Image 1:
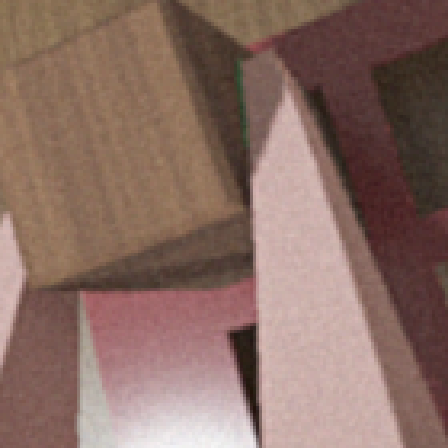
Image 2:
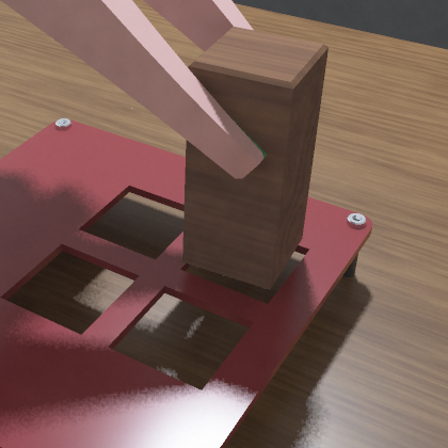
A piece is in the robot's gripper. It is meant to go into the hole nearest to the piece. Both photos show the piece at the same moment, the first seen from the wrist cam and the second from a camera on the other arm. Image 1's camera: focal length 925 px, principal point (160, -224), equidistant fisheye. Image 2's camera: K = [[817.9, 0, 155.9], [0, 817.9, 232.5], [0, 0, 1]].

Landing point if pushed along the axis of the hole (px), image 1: (269, 191)
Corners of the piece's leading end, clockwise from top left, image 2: (221, 220), (297, 242), (267, 289), (187, 264)
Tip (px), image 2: (243, 253)
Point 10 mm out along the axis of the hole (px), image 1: (252, 180)
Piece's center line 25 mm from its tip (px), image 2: (248, 186)
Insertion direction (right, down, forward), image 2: [0.01, 0.79, 0.61]
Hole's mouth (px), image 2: (245, 259)
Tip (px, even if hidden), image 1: (266, 190)
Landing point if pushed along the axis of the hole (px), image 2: (242, 257)
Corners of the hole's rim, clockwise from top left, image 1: (175, 136), (321, 85), (369, 236), (213, 284)
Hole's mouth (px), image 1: (268, 186)
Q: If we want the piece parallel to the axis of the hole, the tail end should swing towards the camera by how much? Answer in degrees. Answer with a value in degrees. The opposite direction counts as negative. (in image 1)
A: 1
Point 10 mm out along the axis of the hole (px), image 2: (247, 234)
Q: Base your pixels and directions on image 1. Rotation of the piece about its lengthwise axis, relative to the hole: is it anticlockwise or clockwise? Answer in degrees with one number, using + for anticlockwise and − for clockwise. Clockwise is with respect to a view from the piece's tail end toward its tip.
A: 5
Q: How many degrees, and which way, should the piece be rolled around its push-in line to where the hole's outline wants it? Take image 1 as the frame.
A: 5° clockwise.
